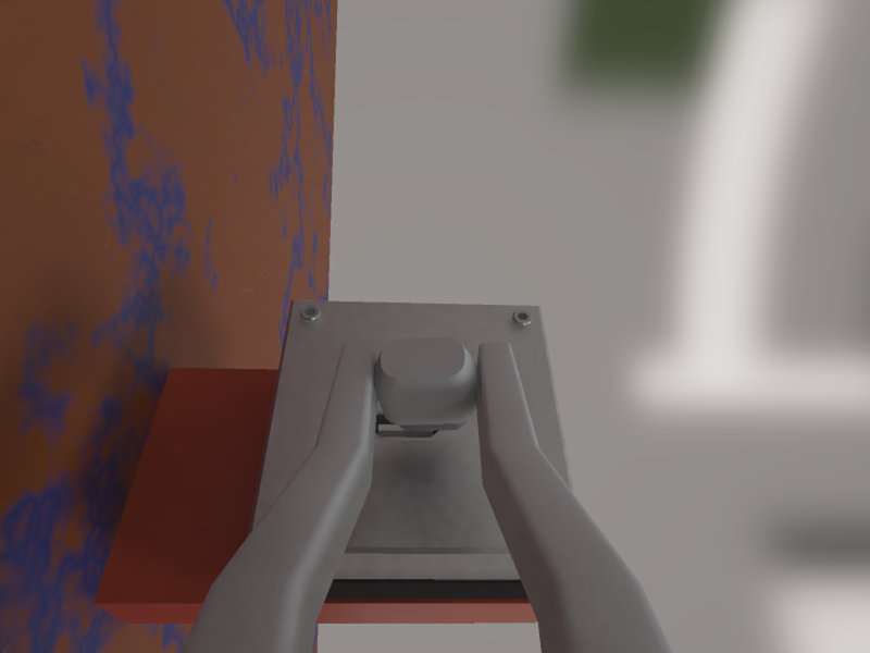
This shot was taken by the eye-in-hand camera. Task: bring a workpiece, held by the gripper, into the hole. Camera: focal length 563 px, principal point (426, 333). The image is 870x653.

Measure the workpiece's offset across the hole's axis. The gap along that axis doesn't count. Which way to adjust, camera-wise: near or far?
Far.
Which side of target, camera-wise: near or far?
Near.
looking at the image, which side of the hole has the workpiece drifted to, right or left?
right
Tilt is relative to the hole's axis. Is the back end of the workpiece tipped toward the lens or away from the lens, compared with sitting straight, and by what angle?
Toward the lens, 10°
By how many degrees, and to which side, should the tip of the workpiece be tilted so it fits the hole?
5° to the left
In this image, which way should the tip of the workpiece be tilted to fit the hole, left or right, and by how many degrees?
Left, 5 degrees
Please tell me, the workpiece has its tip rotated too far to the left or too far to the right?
Too far to the right.
